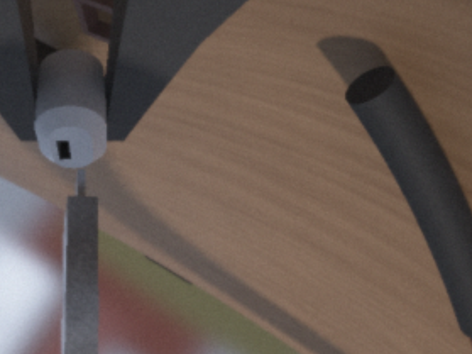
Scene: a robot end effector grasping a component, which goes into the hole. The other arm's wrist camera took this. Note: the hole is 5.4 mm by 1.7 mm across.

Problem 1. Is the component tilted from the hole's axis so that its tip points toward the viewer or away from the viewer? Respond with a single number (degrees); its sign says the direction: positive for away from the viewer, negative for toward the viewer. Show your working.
If it were straight, the component would be seen about 59° from end-on
It's seen about 59° from end-on
Its rear end leans 59 - 59 = 0°
Final answer: 0
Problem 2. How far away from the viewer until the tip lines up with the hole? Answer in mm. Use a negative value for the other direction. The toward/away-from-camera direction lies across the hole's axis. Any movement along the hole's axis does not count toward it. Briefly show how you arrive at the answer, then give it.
Tip at (80, 176), hole at (64, 150)
Gap along the axis ≈ 4.1 mm
Pushed straight in, it lands at (80, 156)
Its miss has a component of 6.1 px away from the viewer
Scale that way ≈ 3.21 px/mm
Offset = 6.1 / 3.21 = 1.9 mm
Final answer: -1.9
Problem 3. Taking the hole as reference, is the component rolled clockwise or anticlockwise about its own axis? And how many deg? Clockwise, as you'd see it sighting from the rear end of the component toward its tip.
clockwise, 8°
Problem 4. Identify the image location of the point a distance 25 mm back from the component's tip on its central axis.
(78, 320)
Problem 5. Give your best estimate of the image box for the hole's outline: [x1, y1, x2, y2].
[57, 141, 70, 159]
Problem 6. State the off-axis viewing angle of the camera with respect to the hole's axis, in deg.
55°
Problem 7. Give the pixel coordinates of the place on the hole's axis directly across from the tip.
(63, 170)
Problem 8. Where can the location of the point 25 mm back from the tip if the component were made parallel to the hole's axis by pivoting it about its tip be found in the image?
(78, 320)
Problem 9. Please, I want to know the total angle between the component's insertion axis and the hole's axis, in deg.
0°
